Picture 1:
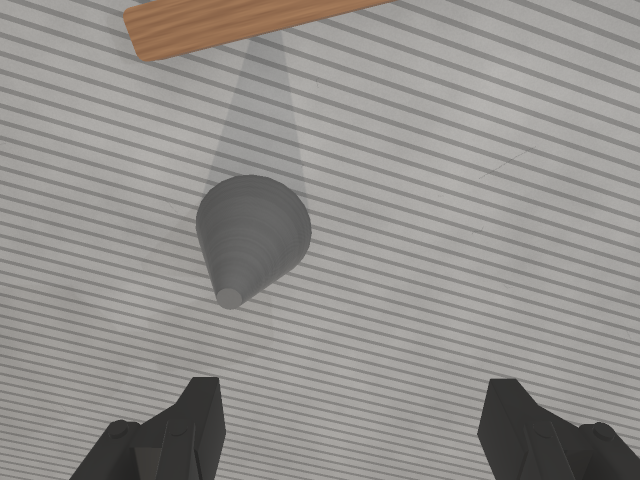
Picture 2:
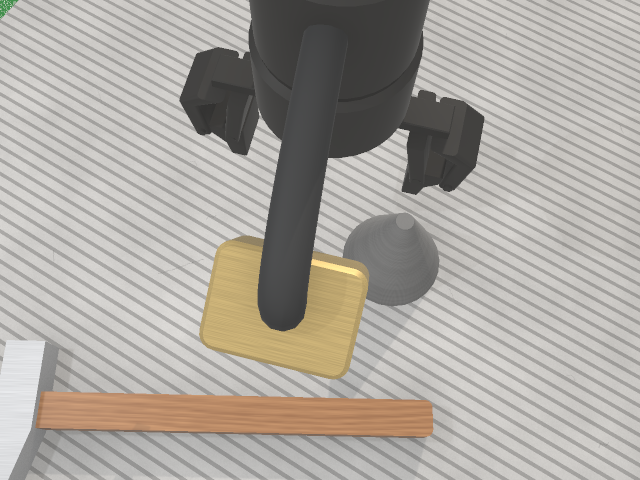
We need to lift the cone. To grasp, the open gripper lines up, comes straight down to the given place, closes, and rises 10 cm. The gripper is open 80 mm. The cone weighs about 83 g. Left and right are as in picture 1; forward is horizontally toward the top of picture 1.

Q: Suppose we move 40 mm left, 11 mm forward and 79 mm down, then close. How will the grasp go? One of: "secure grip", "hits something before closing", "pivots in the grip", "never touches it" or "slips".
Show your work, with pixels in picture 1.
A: Open fingertips: (170, 256) and (341, 256)
Their height above the table: 42 mm
Way in: clear.
The fingers overlap it by 27 mm from their tips.
Width at the pads: 31 mm
Once gripped, the pads press on it about 20° from head-on.
Weight: about 83 g
Center of mass: (248, 246), 4 mm horizontally from the middle of where it's gripped
The pads can hold that.
Answer: secure grip
